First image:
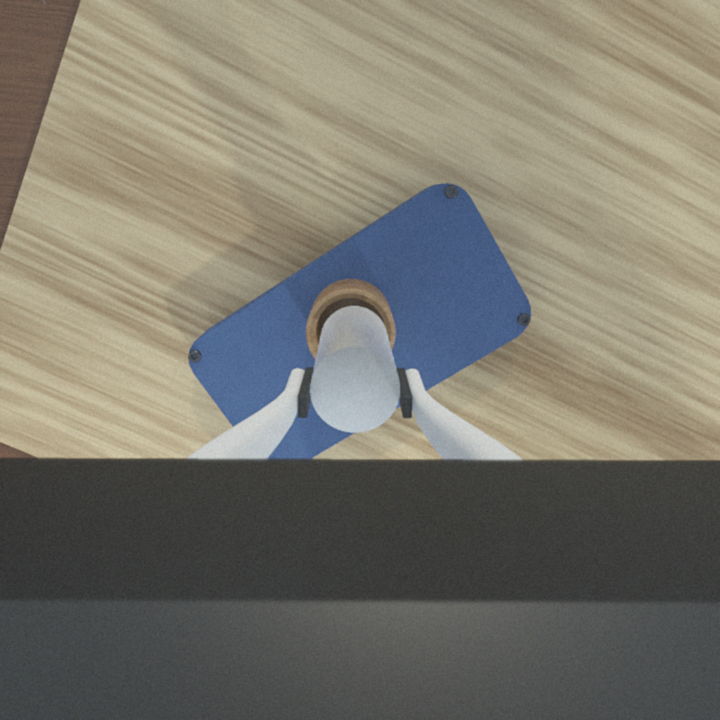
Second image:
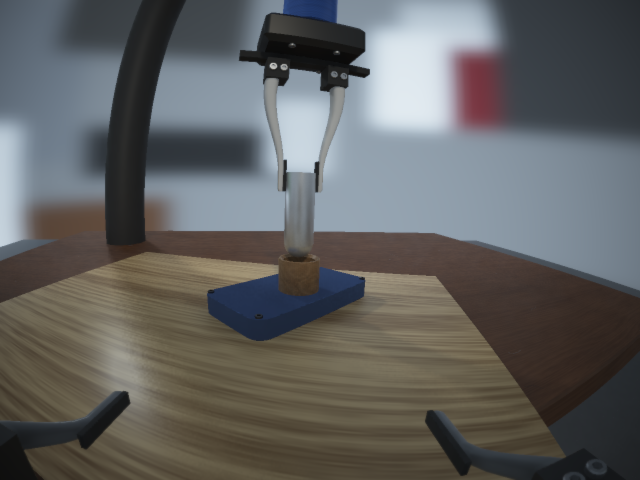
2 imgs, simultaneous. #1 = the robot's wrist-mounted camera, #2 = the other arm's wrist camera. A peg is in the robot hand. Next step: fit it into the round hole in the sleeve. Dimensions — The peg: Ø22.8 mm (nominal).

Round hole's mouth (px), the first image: (350, 333)
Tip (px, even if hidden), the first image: (353, 331)
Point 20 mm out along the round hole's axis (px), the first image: (350, 347)
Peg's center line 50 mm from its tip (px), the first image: (354, 373)
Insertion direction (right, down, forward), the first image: [0.00, -0.26, 0.96]
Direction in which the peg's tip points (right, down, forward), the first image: [-0.01, -0.26, 0.96]
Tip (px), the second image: (298, 256)
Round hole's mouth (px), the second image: (299, 257)
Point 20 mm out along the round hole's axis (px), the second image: (300, 232)
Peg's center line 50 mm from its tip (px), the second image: (300, 192)
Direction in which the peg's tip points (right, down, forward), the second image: [-0.04, 0.98, 0.17]
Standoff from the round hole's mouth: 0.9 mm
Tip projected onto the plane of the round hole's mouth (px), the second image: (298, 257)
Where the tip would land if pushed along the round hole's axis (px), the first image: (353, 331)
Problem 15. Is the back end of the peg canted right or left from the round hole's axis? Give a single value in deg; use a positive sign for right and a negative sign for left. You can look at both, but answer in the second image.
-0.3
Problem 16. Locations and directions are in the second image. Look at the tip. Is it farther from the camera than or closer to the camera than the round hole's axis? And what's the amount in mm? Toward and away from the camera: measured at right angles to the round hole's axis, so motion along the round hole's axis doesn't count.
Closer, 1.2 mm
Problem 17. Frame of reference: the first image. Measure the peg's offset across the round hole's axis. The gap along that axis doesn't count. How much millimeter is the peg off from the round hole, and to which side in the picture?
1.2 mm to the right
